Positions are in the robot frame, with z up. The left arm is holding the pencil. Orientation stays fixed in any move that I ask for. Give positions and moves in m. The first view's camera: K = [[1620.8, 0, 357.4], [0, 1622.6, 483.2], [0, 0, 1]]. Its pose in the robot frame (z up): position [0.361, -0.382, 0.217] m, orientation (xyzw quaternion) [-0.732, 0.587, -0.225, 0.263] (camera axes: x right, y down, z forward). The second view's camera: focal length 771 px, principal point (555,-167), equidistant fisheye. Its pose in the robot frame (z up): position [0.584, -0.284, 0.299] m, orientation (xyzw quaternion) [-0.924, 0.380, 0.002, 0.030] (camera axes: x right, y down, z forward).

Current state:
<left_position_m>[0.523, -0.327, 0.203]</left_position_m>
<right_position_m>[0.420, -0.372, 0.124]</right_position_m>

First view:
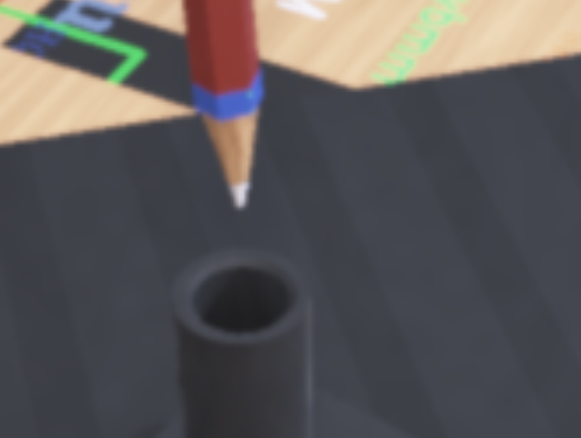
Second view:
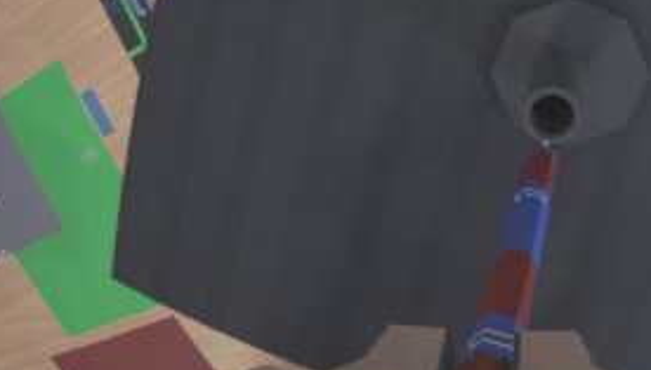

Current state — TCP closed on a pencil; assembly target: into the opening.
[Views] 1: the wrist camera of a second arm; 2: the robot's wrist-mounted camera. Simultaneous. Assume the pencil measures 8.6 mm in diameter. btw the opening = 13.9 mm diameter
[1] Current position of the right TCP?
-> [0.420, -0.372, 0.124]
